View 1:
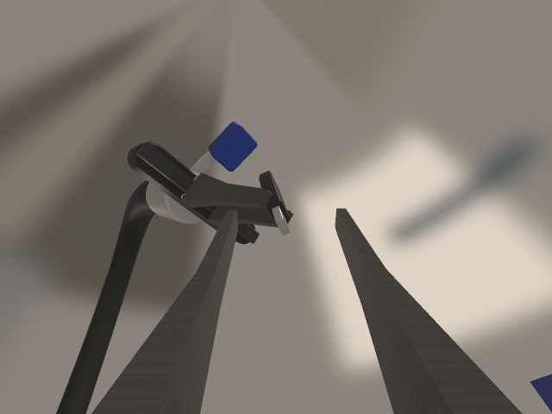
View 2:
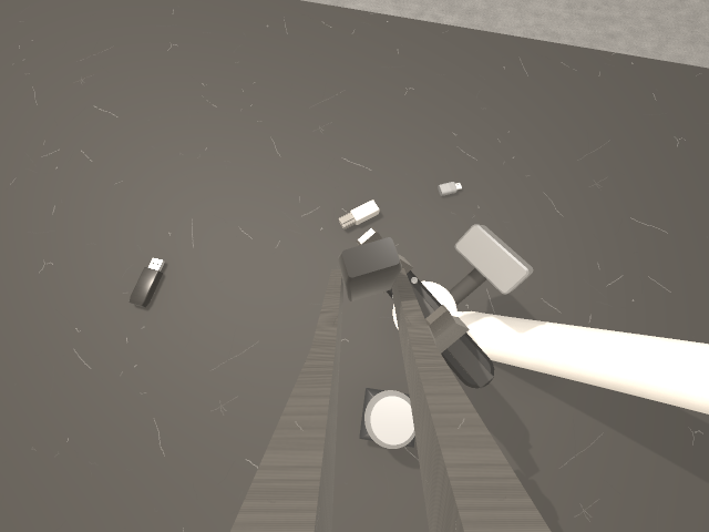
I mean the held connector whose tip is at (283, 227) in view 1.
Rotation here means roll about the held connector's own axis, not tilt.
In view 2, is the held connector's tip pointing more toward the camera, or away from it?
Away

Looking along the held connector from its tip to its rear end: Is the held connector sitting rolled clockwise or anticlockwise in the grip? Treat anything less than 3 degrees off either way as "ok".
Clockwise

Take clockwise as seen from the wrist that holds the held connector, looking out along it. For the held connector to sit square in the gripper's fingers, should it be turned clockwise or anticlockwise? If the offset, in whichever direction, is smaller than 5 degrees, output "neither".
Clockwise
